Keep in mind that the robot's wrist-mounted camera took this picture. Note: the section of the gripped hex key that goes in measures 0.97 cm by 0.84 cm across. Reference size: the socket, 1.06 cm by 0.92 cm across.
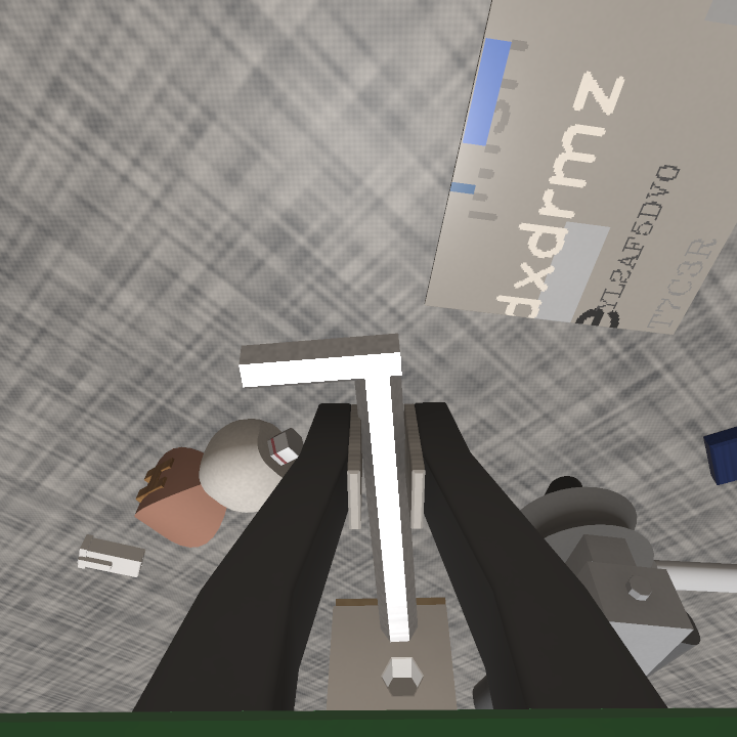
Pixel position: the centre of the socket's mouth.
(402, 676)
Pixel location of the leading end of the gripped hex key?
(399, 629)
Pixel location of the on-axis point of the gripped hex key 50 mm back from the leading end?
(385, 467)
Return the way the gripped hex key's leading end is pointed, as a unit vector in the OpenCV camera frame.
[0.08, 0.91, 0.40]
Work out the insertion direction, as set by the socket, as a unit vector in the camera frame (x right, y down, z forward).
[0.05, 0.79, 0.61]
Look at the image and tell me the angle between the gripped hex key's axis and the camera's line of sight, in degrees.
41°
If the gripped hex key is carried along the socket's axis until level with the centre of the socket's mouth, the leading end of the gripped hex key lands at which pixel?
(399, 650)
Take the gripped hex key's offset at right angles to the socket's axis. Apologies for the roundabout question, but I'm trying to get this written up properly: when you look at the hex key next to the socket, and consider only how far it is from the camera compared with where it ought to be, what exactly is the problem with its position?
It's too far from the camera
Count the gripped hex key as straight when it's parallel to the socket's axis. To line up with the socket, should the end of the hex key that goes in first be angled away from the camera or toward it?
away
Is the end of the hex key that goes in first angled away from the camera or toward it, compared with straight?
toward
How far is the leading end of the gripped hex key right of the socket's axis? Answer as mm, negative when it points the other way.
0
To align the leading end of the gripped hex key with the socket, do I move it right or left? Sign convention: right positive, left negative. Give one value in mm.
0
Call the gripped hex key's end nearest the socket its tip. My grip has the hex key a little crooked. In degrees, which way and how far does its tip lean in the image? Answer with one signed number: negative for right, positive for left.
-2°
